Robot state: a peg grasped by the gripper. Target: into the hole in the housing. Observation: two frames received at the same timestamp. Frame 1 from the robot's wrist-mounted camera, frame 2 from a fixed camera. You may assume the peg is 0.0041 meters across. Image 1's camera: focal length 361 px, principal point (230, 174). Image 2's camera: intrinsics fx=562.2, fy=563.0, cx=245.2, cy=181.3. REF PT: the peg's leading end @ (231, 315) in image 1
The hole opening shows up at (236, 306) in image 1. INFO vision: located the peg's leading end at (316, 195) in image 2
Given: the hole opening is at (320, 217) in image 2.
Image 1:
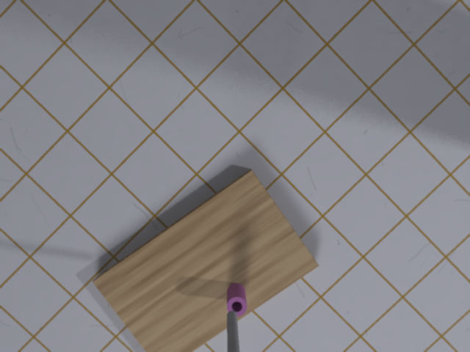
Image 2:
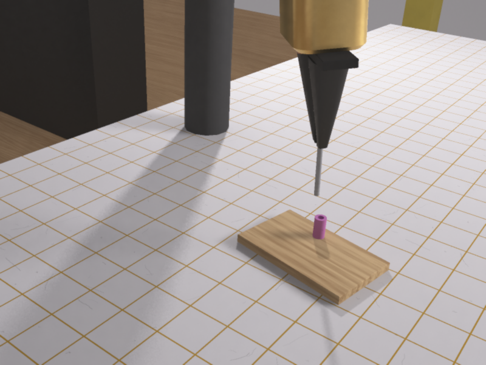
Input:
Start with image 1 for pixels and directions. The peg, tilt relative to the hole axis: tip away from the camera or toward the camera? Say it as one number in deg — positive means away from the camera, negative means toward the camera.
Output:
+2

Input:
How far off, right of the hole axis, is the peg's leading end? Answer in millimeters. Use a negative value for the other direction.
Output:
-2.3

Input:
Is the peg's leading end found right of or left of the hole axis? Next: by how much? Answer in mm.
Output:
Left, 2.3 mm

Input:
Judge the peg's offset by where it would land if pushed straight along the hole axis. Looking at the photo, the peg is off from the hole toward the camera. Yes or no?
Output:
Yes

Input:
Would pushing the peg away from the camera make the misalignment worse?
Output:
No
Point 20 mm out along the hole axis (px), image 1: (238, 328)
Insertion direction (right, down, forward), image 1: [-0.01, -0.08, 1.00]
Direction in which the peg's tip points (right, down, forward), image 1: [-0.02, -0.05, 1.00]
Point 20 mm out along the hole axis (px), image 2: (323, 194)
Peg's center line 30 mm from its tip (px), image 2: (319, 158)
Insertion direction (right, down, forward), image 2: [-0.05, 0.88, 0.46]
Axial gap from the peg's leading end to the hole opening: 21.4 mm
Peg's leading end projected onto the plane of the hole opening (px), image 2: (313, 219)
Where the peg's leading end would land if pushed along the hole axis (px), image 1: (231, 293)
